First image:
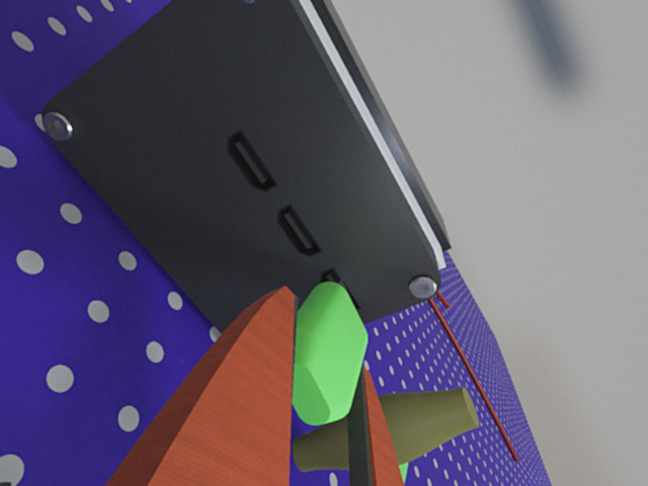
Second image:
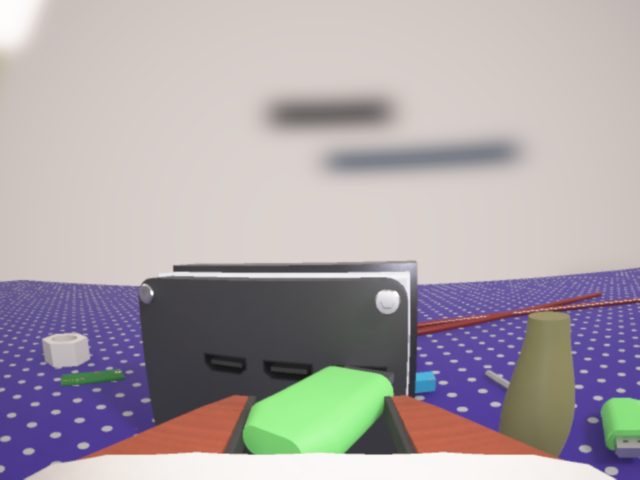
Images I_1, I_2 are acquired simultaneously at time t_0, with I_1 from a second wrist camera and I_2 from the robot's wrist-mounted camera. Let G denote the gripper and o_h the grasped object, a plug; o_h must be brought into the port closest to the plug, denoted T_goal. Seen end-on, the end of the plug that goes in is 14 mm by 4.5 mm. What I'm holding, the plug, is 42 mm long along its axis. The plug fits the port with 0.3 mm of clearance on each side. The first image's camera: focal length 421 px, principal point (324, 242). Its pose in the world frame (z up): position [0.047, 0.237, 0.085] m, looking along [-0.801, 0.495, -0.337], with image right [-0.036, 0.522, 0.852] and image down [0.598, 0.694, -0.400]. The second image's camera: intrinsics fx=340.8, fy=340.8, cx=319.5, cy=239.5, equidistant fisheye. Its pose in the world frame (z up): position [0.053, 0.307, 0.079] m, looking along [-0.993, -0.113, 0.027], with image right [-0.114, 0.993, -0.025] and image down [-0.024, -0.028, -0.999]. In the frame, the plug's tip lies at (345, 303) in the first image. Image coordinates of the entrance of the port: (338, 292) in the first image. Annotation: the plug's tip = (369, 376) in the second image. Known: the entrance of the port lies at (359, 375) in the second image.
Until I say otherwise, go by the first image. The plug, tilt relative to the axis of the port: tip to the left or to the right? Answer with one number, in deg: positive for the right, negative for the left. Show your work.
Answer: Tip at (345, 303)
30 mm back along its center line: (320, 359)
If it were straight, that would be at (336, 392)
The difference has a component of 19.6 px to the left
At about 4.79 px/mm, that's 19.6 / 4.79 = 4.1 mm
Its rear end leans asin(4.1 / 30) = 8° that way, so its tip points to the right
Final answer: 8

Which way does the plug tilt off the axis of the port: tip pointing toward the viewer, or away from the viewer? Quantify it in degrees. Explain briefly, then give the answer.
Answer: Tip at (345, 303)
30 mm back along its center line: (320, 359)
If it were straight, that would be at (336, 392)
The difference has a component of 25.1 px toward the viewer
At about 3.37 px/mm, that's 25.1 / 3.37 = 7.4 mm
Its rear end leans asin(7.4 / 30) = 14° that way, so its tip points away from the viewer
Final answer: away, 14°

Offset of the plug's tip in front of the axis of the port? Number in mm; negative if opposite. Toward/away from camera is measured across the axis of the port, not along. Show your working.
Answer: The first image: tip at (345, 303), port at (338, 292)
The second image: tip at (369, 376), port at (359, 375)
Let g be the gap along the axis, d the offset away from the first image's camera, and s the offset to the right in the first image
s ≈ 2.3 mm
In the first image it looks 2.9 mm out along the axis: 0.6 g + 0.8 d - 0.01 s = 2.9
In the second image it looks 2.6 mm across the axis (right is positive): 0.96 d + 0.27 s = 2.6
Solving: g = 2.1 mm, d = 2.1 mm
Final answer: -2.1

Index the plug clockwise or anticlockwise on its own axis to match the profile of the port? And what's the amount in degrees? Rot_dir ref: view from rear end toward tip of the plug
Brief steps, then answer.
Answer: Across its tip, its midline runs from (334, 281) to (356, 326)
Matched to the port, that would run from (333, 281) to (357, 325)
So it's rolled about 2° clockwise
Final answer: anticlockwise, 2°
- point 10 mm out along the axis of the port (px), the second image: (353, 390)
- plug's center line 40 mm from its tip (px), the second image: (278, 442)
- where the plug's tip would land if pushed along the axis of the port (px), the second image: (370, 373)
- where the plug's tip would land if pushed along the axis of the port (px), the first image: (346, 299)
